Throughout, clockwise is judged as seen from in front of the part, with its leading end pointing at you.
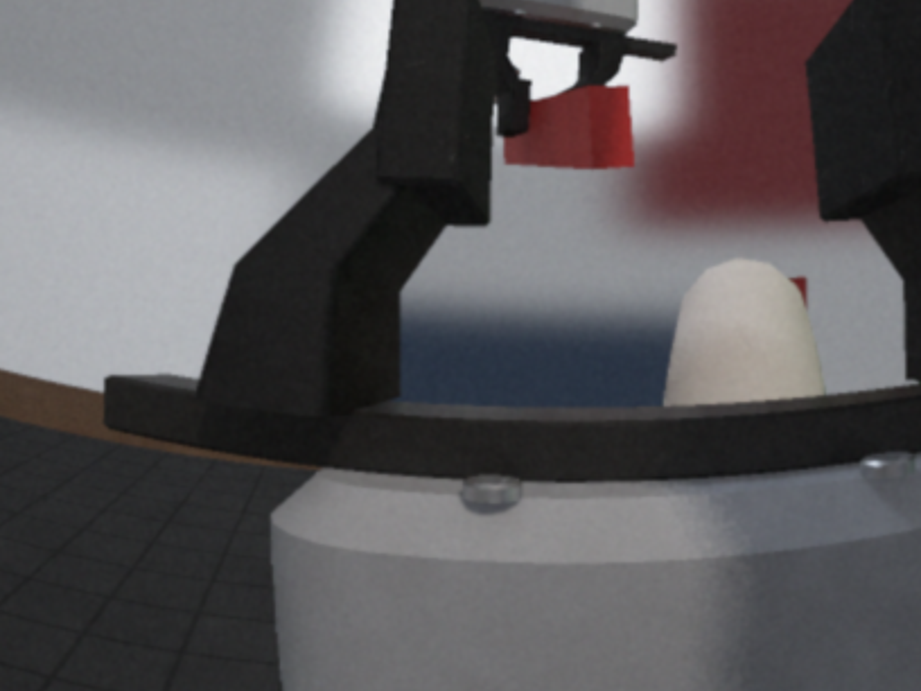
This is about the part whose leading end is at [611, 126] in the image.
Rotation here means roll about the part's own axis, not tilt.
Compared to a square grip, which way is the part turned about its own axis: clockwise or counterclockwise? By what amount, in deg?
10 deg counterclockwise
